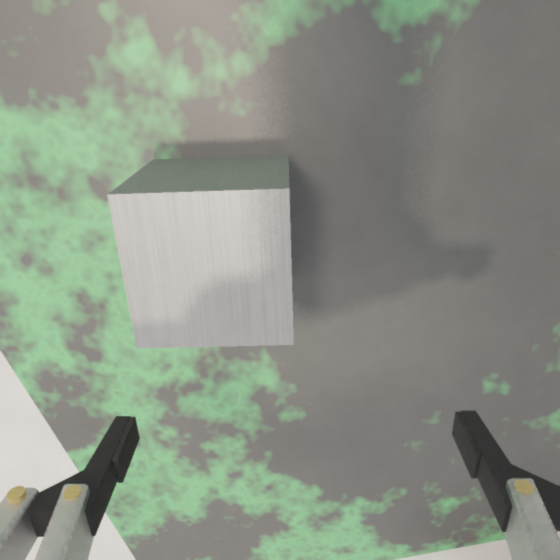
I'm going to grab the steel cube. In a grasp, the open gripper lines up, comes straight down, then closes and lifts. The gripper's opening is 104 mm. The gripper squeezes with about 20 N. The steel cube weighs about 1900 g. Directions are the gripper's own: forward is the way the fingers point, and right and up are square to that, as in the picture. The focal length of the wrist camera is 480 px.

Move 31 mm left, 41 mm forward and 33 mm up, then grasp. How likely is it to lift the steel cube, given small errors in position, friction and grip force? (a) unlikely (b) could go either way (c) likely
b
